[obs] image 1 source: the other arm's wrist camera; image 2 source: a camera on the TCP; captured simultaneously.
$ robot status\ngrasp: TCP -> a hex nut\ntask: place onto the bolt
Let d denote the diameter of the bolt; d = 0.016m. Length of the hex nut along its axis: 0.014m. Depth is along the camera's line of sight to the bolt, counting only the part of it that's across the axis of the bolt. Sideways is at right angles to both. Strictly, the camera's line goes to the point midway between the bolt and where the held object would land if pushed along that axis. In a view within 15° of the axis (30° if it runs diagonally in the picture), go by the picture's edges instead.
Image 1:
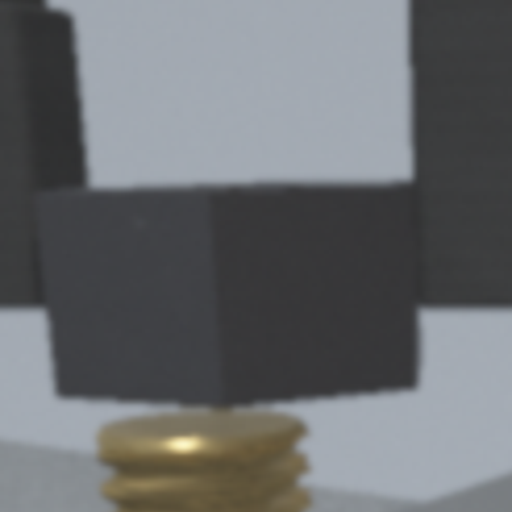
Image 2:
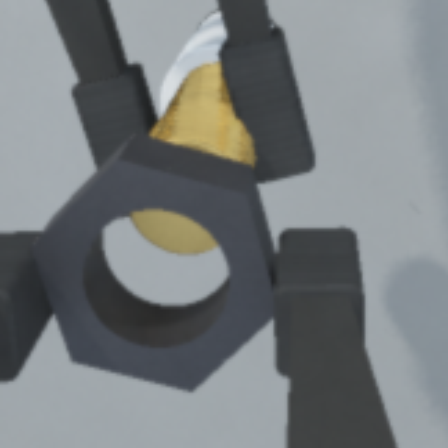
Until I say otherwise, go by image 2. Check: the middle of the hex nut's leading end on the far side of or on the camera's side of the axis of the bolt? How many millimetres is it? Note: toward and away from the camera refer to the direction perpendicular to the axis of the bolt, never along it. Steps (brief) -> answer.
Image 2: leading end at [170, 243], bolt at [185, 199]
Image 1: leading end at [248, 381], bolt at [201, 423]
Let g be the gap along the axis, d the offset away from image 2's camera, and s the offset to the right in image 2
s ≈ 0.2 mm
In image 2 it looks 5.9 mm out along the axis: 0.3 g + 0.95 d = 5.9
In image 1 it looks 2.9 mm out along the axis: 0.99 g + 0.1 d + 0.1 s = 2.9
Solving: g = 2.4 mm, d = 5.5 mm
=> 5.5 mm to the far side
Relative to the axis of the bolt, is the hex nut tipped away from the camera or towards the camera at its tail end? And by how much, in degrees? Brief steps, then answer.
Leading end at [170, 243]
10 mm back along its center line: [160, 270]
If it were straight, that would be at [160, 270]
The difference has a component of 0.0 px towards the camera
At about 7.88 px/mm, that's 0.0 / 7.88 = 0.0 mm
Its tail end leans asin(0.0 / 10) = 0° that way
=> 0°
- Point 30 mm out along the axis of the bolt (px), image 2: [154, 281]
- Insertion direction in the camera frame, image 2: [-0.01, -0.35, 0.94]
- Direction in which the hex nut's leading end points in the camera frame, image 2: [-0.01, -0.35, 0.94]
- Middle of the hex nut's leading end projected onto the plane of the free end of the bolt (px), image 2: [172, 237]
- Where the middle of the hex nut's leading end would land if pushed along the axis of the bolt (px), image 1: [250, 413]
